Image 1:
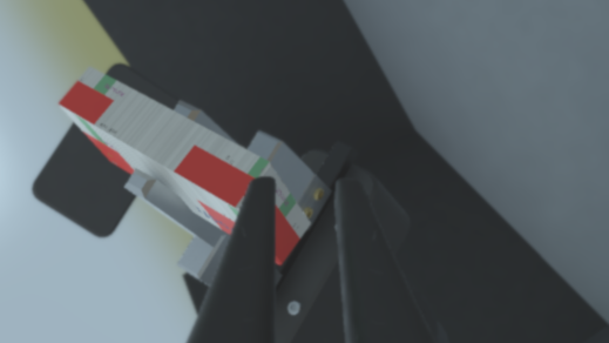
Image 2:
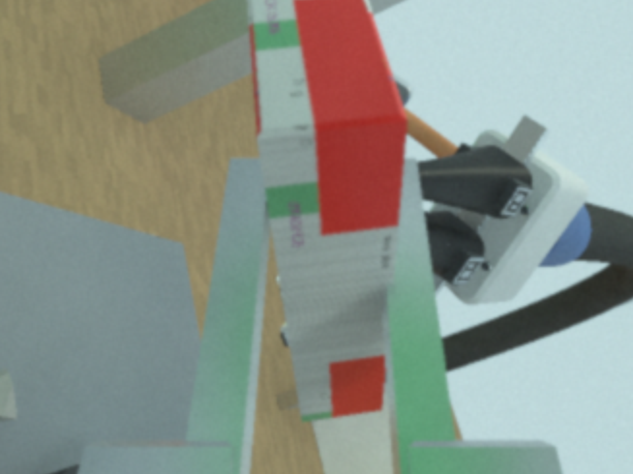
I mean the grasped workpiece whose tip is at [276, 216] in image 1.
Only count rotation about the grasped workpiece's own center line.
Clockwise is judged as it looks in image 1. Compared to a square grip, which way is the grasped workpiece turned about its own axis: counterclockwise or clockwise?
clockwise
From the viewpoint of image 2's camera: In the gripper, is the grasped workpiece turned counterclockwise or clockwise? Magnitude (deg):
8° counterclockwise
